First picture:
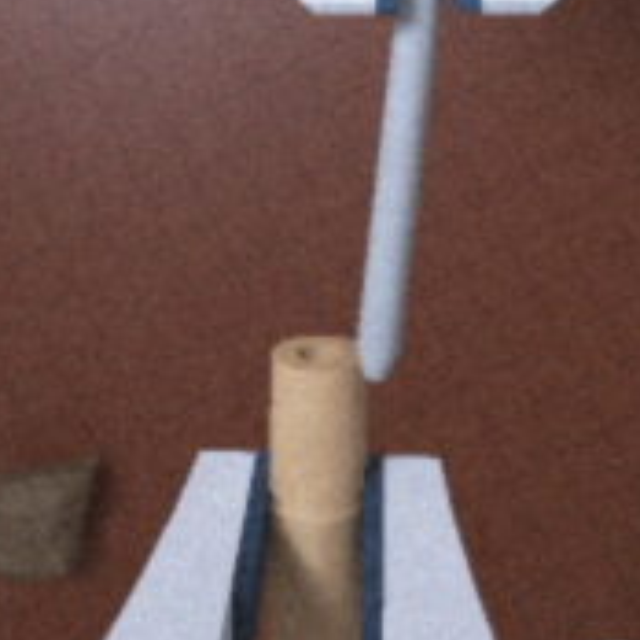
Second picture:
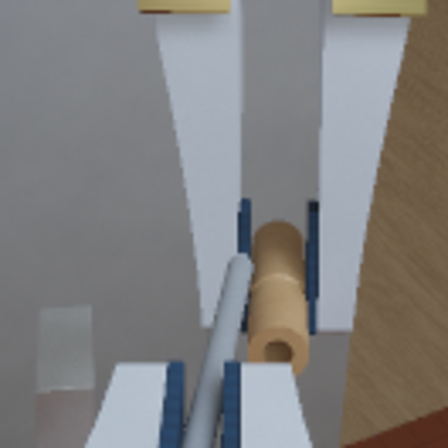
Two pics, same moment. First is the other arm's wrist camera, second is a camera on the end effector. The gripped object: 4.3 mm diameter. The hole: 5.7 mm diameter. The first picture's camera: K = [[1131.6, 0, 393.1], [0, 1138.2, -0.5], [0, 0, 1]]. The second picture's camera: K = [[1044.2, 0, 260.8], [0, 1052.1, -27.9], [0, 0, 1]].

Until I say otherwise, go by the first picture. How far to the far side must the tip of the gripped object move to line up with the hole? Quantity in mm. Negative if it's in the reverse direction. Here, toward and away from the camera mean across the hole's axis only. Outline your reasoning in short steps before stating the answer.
The first picture: leading end at (375, 375), hole at (320, 352)
The second picture: leading end at (242, 258), hole at (277, 353)
Let g be the gap along the axis, d the offset away from the first picture's camera, and s the offset to the right in the first picture
s ≈ 6.0 mm
In the first picture it looks -2.1 mm out along the axis: 0.94 g + 0.35 d - 0.01 s = -2.1
In the second picture it looks -15.2 mm out along the axis: 0.57 g + 0.82 d = -15.2
Solving: g = 6.4 mm, d = -23.0 mm
Final answer: +23.0
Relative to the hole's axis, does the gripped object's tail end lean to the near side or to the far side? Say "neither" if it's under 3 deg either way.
neither
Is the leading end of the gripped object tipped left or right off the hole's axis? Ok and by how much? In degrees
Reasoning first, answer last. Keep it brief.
Leading end at (375, 375)
30 mm back along its center line: (410, 73)
If it were straight, that would be at (382, 71)
The difference has a component of 28.0 px right
At about 10.31 px/mm, that's 28.0 / 10.31 = 2.7 mm
Its tail end leans asin(2.7 / 30) = 5° that way, so its leading end points left
Final answer: 5 deg left
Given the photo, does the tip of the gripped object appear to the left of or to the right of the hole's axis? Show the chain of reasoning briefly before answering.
Leading end at (375, 375), hole at (320, 352)
Gap along the axis ≈ 6.4 mm
Pushed straight in, it lands at (373, 439)
Its miss has a component of 54.8 px right
Scale that way ≈ 9.19 px/mm
Offset = 54.8 / 9.19 = 6.0 mm
Final answer: right
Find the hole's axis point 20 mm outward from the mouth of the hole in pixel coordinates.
(324, 185)
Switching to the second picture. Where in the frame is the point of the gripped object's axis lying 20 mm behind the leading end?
(226, 326)
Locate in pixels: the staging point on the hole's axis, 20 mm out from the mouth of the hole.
(278, 428)
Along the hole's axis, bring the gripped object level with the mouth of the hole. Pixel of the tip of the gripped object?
(243, 239)
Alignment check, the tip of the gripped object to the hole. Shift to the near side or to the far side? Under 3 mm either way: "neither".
far side
